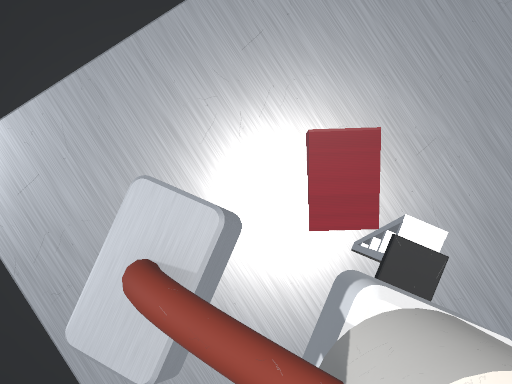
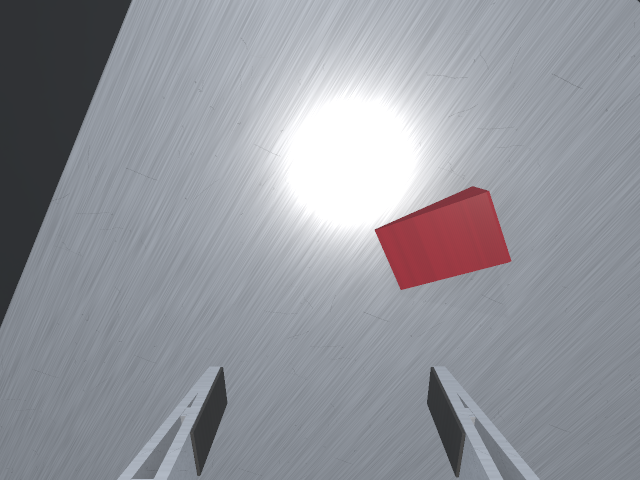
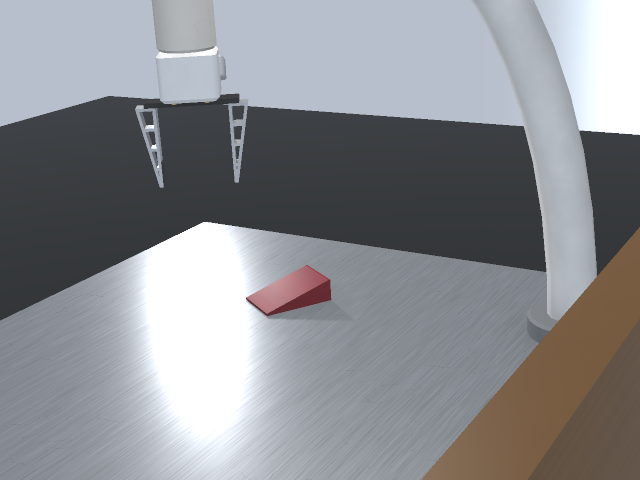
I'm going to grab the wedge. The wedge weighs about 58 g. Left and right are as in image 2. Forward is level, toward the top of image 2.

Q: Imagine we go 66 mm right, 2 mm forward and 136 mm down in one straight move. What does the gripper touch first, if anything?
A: The wedge
